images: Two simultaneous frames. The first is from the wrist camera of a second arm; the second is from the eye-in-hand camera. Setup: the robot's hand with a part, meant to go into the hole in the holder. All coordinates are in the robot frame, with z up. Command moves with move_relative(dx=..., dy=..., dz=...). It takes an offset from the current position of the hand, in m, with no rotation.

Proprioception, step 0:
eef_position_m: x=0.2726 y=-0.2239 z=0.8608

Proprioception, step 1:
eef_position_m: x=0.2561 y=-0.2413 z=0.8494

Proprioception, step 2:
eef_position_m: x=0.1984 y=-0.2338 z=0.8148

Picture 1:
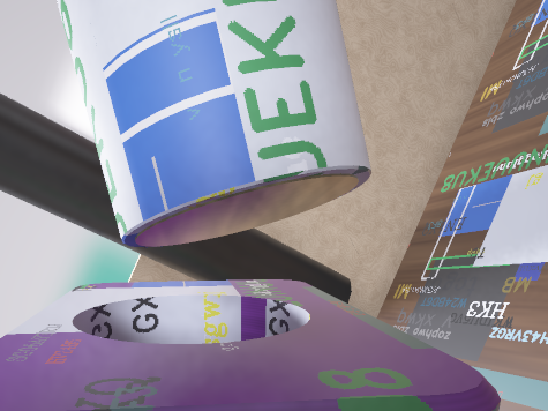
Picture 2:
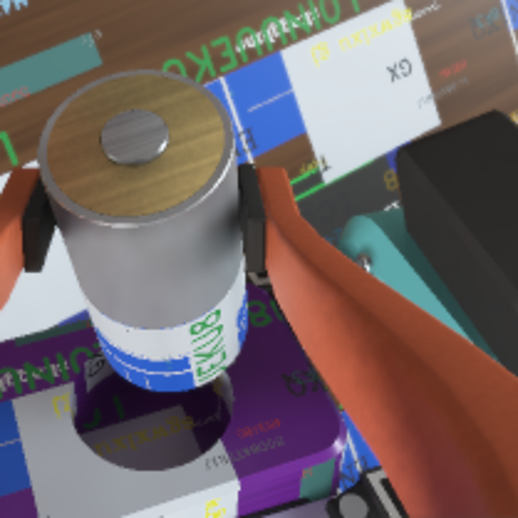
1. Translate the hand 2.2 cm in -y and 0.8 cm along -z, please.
move_relative(dx=0.0000, dy=-0.0220, dz=-0.0080)
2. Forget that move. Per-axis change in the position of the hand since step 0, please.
x=-0.0742 y=-0.0099 z=-0.0460
